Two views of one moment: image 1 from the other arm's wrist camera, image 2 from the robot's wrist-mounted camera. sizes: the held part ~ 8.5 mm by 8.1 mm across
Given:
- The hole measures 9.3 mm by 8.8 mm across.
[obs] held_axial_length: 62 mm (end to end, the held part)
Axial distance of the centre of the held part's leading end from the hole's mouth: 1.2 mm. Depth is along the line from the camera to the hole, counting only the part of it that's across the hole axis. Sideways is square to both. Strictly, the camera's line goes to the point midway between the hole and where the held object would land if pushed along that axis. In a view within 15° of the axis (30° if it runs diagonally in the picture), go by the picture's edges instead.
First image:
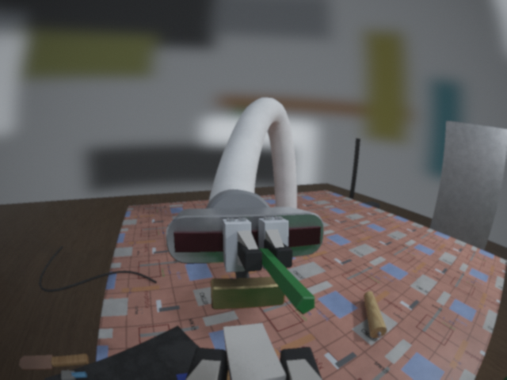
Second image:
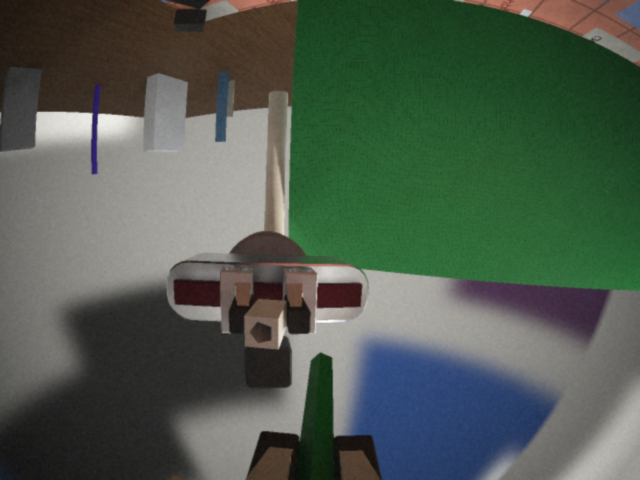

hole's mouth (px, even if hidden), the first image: (243, 338)
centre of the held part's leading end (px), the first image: (306, 305)
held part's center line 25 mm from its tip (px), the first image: (283, 279)
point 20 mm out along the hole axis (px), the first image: (236, 311)
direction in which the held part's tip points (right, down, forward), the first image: [0.23, 0.05, -0.97]
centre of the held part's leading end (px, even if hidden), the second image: (322, 361)
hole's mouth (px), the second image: (261, 333)
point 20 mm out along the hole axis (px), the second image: (249, 355)
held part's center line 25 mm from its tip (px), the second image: (320, 398)
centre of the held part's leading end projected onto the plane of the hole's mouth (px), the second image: (322, 359)
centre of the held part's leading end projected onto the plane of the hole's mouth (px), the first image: (308, 307)
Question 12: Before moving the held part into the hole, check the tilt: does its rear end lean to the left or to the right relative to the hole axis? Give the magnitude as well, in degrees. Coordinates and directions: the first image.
1° left
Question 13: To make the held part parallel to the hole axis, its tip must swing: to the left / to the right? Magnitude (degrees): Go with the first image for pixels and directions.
1° left
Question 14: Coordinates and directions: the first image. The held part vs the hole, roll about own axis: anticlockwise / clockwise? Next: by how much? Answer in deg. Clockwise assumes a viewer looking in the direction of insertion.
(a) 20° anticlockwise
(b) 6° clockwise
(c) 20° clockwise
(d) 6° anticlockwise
b
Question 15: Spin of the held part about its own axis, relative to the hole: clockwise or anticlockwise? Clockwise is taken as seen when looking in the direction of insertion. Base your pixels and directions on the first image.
clockwise
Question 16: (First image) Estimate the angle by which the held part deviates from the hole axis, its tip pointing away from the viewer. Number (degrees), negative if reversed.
2
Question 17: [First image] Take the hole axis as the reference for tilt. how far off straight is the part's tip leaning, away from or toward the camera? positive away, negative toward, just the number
+2°
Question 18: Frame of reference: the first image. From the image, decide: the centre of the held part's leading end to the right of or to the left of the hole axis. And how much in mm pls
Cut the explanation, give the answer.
26.1 mm right
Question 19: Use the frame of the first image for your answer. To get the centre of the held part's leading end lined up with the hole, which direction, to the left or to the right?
left
